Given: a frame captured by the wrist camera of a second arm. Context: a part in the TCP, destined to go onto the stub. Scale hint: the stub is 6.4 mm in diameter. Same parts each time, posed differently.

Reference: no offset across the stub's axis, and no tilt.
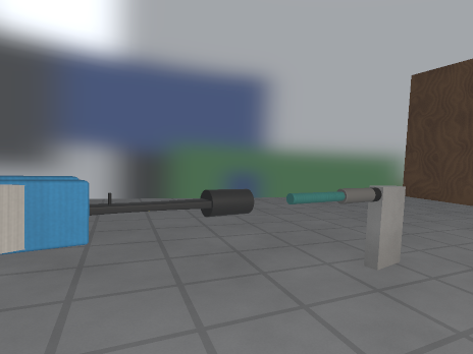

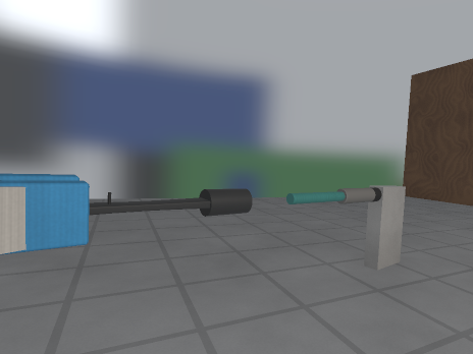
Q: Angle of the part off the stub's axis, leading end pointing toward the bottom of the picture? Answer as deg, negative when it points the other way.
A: 0
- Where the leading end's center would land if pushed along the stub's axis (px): (287, 198)

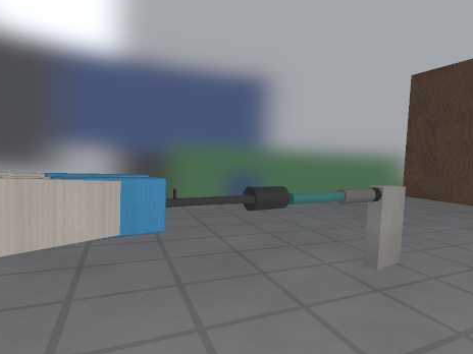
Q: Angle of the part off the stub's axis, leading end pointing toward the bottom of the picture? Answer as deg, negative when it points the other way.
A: 0
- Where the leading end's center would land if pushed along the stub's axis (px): (289, 196)
